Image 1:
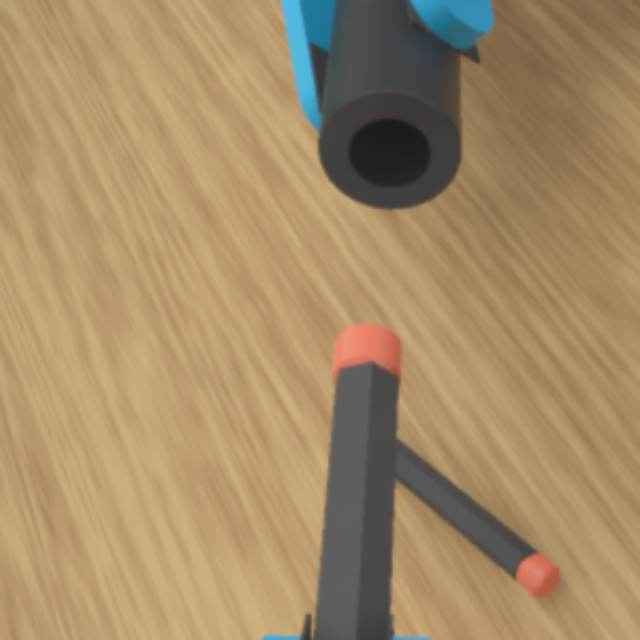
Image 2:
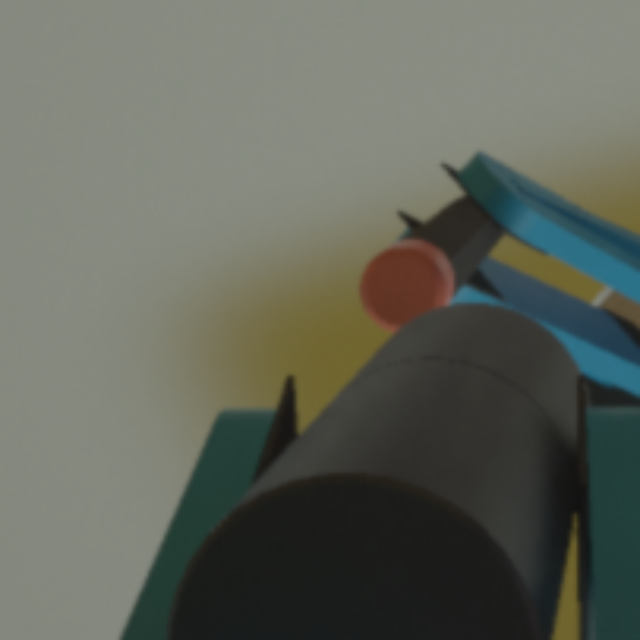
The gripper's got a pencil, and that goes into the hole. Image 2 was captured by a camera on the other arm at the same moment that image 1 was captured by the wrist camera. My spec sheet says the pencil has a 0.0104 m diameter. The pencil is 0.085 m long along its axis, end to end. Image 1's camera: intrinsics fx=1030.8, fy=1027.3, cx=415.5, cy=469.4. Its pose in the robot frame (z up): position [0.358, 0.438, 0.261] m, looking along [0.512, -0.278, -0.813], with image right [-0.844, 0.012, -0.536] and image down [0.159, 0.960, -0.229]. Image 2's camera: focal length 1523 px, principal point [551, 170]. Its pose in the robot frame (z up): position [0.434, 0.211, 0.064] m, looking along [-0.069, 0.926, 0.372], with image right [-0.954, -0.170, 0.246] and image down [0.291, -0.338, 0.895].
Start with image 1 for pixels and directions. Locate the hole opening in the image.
[389, 154]

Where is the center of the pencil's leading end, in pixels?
[369, 342]

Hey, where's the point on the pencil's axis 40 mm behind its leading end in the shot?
[355, 562]

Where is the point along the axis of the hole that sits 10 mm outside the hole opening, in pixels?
[387, 194]

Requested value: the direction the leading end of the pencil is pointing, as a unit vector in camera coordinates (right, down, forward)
[0.02, -0.80, 0.60]

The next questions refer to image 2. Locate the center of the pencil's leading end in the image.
[401, 291]

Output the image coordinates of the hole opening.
[475, 416]

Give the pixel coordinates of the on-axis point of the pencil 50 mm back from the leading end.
[458, 236]

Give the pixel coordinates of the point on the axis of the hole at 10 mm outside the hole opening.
[486, 393]

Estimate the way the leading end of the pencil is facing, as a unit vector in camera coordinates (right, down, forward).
[-0.07, 0.09, -0.99]

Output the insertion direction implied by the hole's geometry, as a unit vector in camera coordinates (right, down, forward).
[-0.07, 0.09, -0.99]

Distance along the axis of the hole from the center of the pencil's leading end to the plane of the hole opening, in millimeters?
28 mm

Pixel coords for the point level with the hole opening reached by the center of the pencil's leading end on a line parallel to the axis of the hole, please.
[352, 338]

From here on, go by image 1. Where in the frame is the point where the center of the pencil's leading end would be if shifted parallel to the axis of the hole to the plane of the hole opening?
[376, 223]

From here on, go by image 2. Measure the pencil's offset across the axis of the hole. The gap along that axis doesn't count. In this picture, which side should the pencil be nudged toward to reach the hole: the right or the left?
It should be nudged toward the right.

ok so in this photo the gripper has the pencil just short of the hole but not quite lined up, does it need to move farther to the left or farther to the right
farther to the right

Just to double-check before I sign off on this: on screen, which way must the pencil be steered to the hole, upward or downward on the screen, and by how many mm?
Downward, 8 mm

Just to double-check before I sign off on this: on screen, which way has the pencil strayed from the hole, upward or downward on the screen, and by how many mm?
Upward, 8 mm

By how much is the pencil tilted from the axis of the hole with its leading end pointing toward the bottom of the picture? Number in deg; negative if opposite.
0

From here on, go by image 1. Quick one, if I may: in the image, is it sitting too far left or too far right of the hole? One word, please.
left

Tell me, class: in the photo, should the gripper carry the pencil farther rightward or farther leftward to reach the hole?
It should carry it farther rightward.
